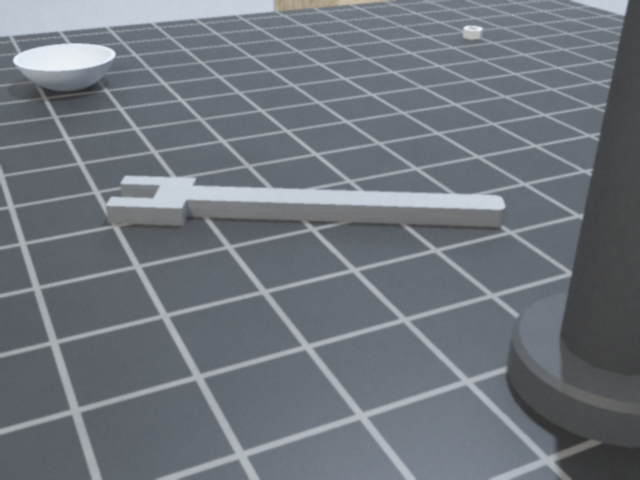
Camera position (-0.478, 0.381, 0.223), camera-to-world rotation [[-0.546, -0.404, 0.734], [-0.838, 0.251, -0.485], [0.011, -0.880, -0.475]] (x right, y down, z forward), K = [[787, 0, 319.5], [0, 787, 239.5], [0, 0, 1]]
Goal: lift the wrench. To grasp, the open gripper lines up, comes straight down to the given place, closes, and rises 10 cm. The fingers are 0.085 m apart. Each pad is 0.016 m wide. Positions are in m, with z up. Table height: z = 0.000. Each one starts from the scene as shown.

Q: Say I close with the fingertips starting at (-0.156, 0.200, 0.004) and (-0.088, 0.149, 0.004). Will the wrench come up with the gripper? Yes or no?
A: No

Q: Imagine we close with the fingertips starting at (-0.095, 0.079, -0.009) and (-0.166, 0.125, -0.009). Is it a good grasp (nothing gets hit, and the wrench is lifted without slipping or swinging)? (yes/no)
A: no

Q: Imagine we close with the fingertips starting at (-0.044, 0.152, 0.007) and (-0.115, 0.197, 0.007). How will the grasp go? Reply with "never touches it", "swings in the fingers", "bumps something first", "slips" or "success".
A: success

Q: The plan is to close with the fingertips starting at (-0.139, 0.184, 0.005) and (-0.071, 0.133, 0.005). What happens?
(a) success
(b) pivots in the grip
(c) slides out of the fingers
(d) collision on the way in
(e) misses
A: a

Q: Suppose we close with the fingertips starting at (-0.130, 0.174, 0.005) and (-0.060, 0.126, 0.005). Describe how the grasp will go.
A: It's held firmly, and lifts cleanly.

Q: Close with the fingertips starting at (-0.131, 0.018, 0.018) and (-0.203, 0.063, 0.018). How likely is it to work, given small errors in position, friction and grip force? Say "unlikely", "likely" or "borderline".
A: unlikely

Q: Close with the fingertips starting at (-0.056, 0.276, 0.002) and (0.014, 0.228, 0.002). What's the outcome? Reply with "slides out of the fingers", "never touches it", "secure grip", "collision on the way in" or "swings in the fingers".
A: never touches it

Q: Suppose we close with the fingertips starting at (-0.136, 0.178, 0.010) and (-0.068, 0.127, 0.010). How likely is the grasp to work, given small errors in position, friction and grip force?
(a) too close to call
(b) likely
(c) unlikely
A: a
